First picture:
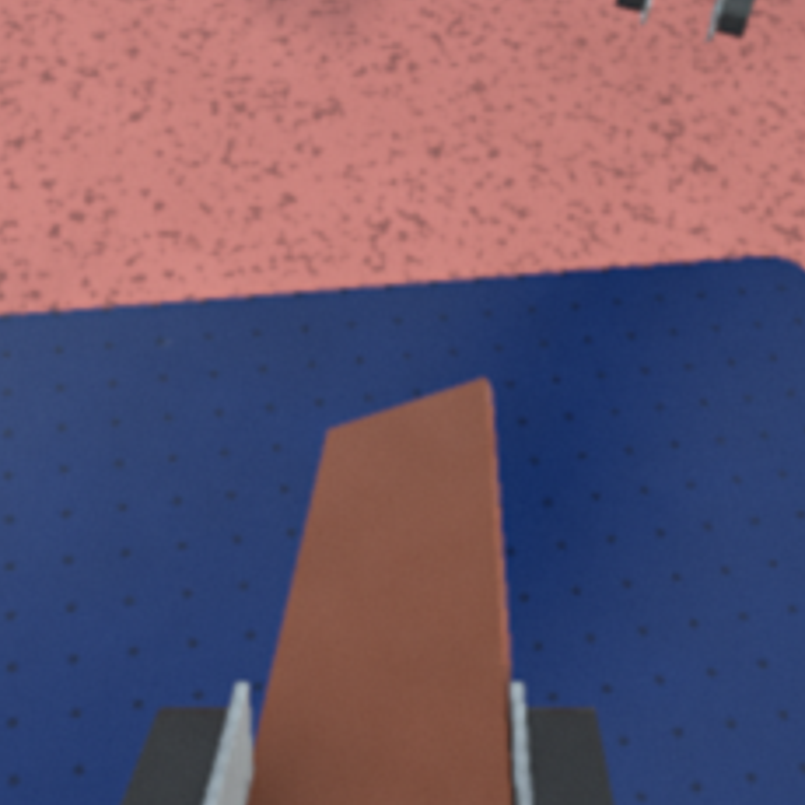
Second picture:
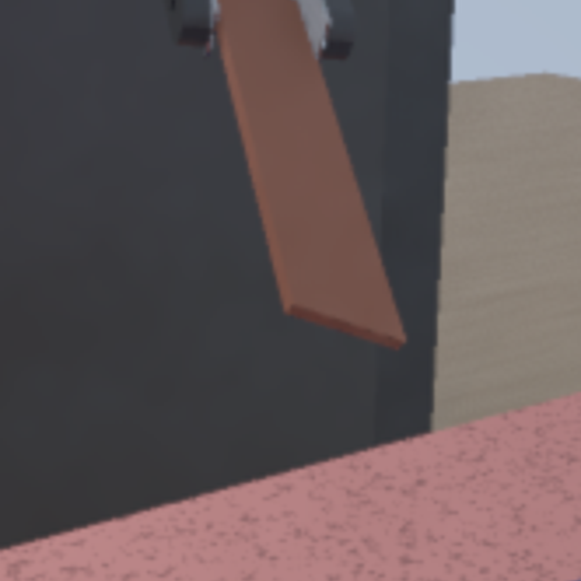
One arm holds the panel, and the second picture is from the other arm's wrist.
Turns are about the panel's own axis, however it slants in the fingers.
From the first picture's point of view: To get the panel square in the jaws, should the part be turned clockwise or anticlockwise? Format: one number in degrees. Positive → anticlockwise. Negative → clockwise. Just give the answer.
-19.6
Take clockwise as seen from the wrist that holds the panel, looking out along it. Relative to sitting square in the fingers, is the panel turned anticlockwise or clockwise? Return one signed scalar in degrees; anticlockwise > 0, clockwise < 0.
19.6
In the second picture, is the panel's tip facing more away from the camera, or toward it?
Toward
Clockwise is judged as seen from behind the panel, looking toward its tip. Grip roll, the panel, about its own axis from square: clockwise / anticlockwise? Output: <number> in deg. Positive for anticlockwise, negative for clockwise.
19.6
